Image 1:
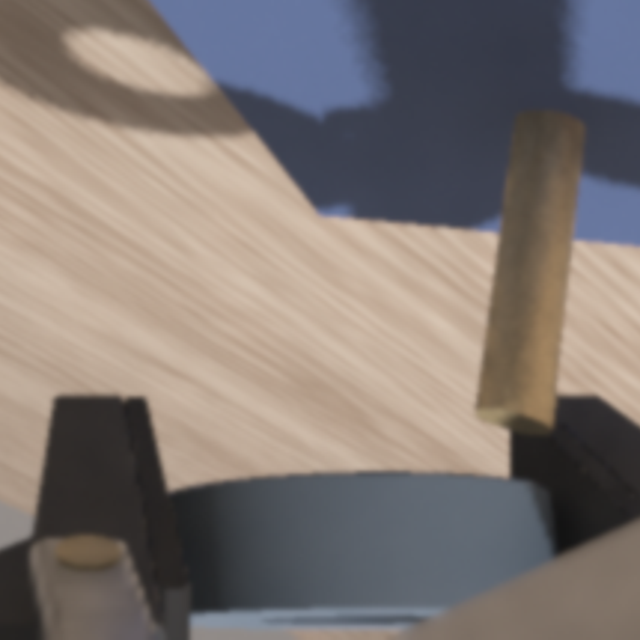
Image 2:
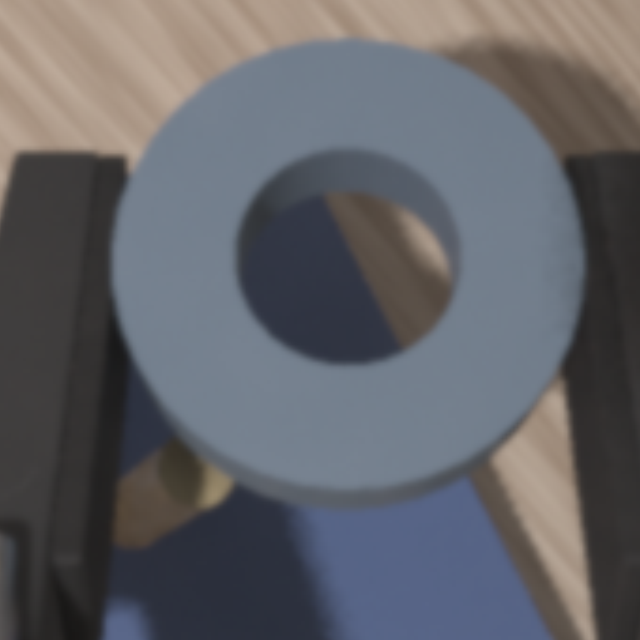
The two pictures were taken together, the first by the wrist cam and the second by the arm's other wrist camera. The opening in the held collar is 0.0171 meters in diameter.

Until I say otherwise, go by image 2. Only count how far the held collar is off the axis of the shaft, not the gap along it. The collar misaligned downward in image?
No
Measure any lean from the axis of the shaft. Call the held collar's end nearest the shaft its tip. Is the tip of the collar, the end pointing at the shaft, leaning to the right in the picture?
Yes
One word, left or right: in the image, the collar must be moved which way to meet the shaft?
left
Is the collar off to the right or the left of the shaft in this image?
The right
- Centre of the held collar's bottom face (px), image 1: x=346, y=497
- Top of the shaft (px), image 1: x=512, y=421
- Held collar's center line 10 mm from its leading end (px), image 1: x=357, y=618
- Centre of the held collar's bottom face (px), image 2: x=345, y=291
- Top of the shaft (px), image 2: x=196, y=468
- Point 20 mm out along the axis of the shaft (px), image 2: x=258, y=424
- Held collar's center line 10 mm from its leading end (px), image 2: x=347, y=255
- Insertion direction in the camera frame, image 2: [-0.28, 0.26, 0.92]
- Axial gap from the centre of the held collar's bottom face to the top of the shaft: 7.5 mm
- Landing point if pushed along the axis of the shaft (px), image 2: x=319, y=313
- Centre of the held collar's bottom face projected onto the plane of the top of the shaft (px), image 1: x=360, y=417
